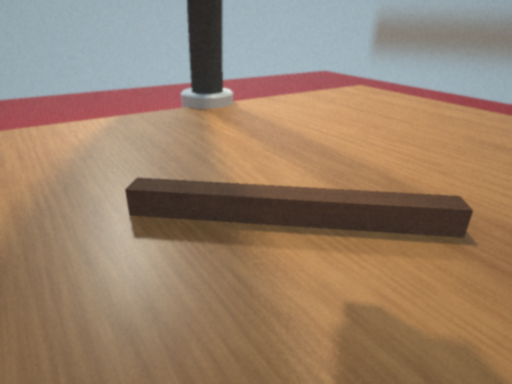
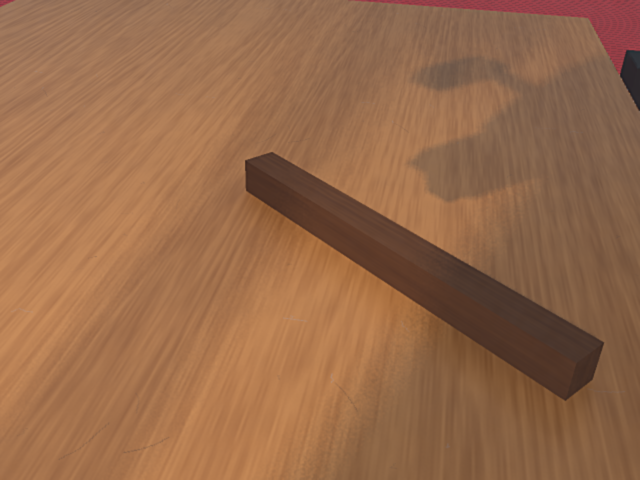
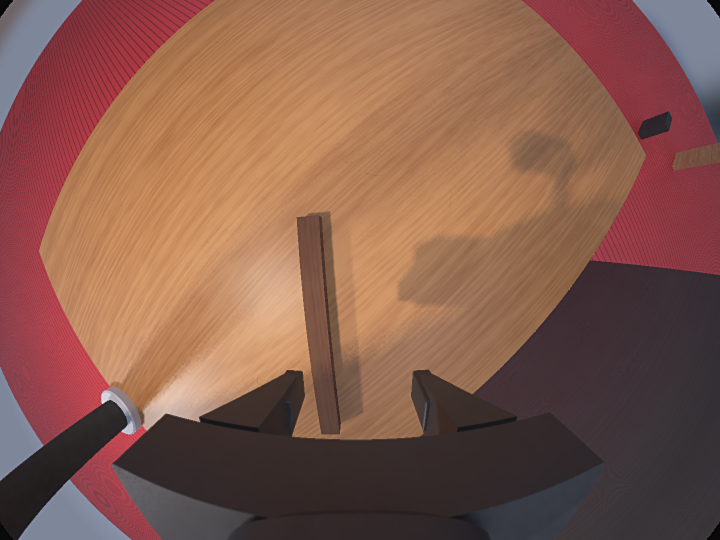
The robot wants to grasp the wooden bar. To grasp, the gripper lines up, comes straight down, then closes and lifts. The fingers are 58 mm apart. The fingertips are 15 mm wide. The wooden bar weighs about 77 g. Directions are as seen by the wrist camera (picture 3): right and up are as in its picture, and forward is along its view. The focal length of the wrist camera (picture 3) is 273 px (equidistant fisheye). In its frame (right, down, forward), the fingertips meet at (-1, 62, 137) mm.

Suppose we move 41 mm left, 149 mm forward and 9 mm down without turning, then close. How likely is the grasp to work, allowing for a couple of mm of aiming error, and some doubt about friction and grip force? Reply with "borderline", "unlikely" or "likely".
likely

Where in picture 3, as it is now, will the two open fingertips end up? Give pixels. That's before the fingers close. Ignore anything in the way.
(294, 335) and (348, 336)
